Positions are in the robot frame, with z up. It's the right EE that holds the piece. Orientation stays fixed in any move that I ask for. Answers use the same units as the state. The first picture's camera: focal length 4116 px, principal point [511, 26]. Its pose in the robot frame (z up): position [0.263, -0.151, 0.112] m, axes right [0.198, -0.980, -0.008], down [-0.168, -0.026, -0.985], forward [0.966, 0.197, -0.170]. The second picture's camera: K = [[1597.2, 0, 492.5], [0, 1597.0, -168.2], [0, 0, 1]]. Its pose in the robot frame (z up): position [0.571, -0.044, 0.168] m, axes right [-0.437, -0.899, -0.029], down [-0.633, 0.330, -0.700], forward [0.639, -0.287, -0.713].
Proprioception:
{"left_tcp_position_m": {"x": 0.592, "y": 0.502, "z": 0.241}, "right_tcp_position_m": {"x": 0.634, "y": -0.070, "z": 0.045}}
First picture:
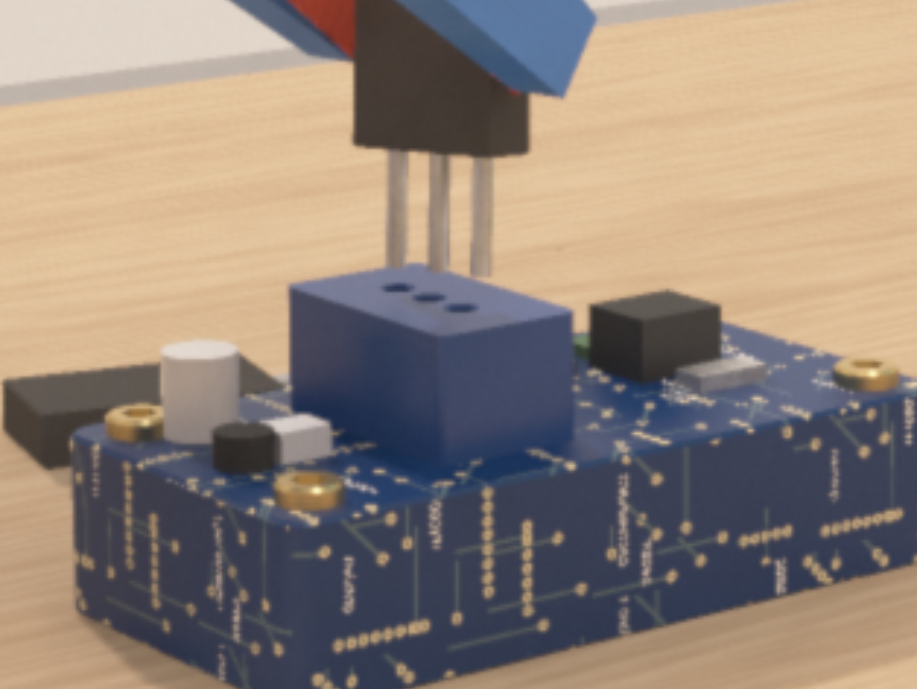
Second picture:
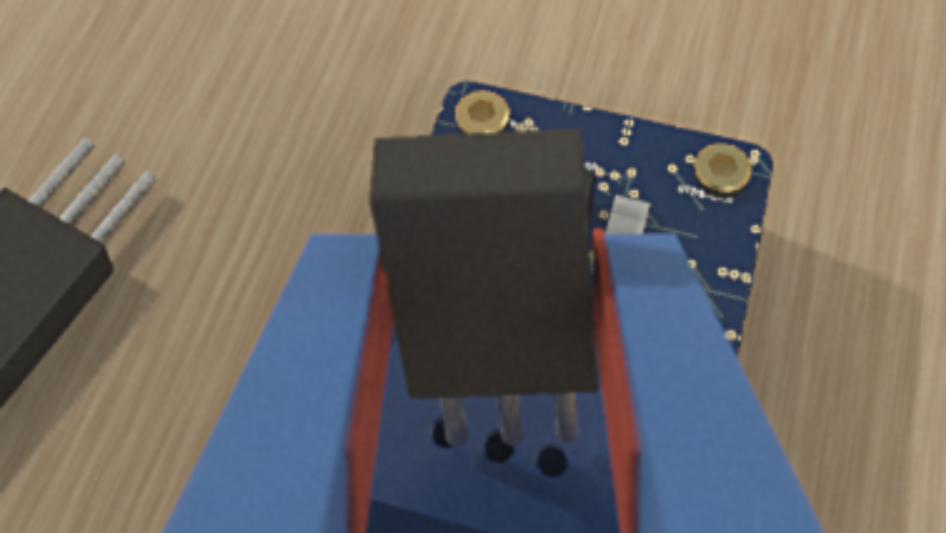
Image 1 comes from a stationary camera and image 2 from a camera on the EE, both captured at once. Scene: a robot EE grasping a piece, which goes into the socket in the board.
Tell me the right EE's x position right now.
0.634 m
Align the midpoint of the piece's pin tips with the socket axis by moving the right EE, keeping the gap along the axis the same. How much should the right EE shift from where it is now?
{"x": 0.001, "y": 0.001, "z": 0.000}
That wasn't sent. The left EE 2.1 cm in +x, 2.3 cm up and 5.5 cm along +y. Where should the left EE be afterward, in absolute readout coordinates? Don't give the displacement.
{"x": 0.613, "y": 0.557, "z": 0.264}
